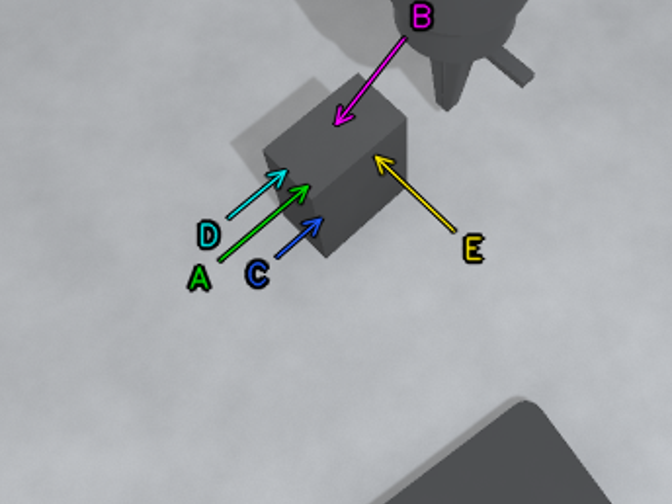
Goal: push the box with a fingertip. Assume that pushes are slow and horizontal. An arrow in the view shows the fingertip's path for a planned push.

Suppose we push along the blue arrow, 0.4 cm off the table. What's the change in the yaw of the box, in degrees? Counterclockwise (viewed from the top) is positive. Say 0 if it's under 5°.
0
